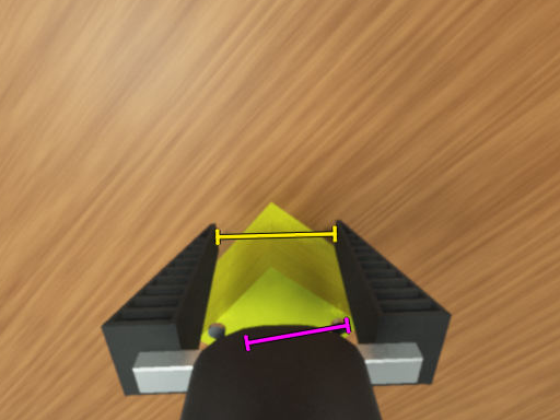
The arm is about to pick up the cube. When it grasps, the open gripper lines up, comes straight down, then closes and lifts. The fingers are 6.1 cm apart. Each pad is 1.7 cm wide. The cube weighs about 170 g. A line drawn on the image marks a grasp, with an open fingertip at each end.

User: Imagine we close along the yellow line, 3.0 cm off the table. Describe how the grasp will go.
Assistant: It slips out as the fingers close.
